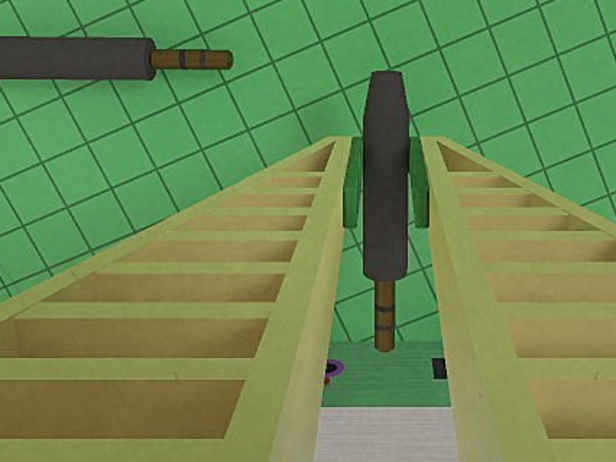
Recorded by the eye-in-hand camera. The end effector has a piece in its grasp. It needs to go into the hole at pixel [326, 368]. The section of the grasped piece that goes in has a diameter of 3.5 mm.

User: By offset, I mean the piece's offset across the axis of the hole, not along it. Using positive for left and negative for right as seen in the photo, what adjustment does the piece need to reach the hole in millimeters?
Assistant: +10.3 mm
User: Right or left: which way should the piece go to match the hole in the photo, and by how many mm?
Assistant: Left, 10.3 mm
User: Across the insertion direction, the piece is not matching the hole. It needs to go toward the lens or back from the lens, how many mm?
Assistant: Back from the lens, 7.1 mm.
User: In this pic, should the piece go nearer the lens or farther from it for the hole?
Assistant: Farther
